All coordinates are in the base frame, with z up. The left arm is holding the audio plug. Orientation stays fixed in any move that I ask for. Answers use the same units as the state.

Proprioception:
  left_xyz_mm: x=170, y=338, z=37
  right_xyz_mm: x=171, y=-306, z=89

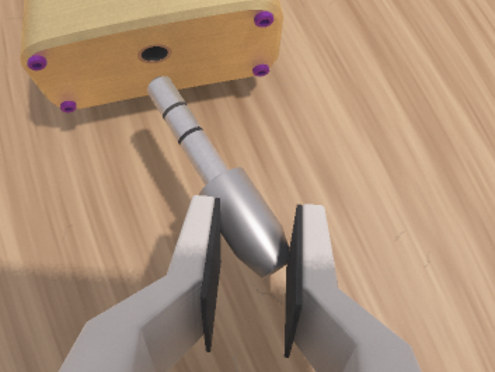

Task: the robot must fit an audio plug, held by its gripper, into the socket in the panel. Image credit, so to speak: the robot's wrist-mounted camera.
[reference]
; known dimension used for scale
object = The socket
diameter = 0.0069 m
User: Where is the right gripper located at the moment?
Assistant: x=171, y=-306, z=89
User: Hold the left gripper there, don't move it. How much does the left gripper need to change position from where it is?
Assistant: x=0, y=0, z=0
